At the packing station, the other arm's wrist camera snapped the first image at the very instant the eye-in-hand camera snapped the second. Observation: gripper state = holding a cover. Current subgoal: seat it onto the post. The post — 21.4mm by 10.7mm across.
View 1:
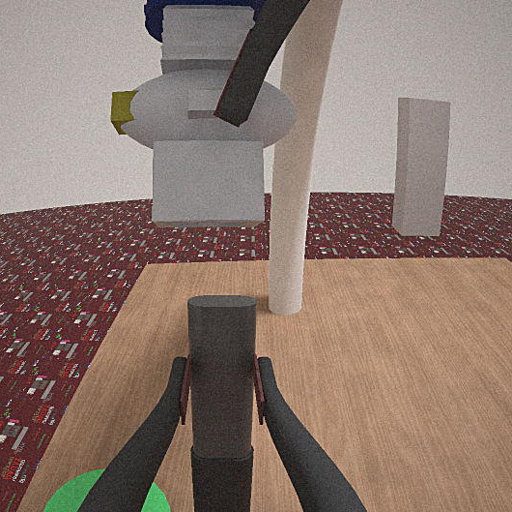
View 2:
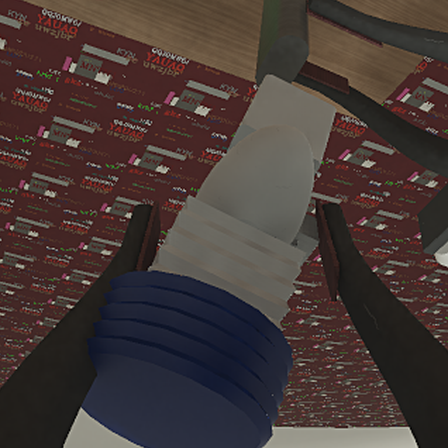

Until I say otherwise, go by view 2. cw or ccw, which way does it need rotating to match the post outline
cw
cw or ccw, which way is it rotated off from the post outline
ccw
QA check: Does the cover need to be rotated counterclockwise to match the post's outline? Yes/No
No
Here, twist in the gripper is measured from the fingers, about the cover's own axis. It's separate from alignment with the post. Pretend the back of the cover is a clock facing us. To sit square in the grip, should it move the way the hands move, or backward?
It should move backward, 21°.
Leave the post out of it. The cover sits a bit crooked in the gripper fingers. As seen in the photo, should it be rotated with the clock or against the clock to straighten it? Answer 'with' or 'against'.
against
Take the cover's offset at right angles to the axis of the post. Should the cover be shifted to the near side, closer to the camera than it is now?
Yes
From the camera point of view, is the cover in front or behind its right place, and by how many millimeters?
Behind, 5 mm
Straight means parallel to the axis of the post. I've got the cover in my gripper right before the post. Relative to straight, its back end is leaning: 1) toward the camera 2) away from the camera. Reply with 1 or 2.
1
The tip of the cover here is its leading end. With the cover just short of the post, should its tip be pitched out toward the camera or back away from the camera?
Out toward the camera
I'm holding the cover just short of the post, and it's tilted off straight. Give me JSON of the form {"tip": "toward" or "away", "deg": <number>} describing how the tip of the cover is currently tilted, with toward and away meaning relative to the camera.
{"tip": "away", "deg": 5}
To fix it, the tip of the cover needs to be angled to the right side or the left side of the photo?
It needs to be angled to the left side.
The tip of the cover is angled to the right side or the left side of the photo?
It is angled to the right side.
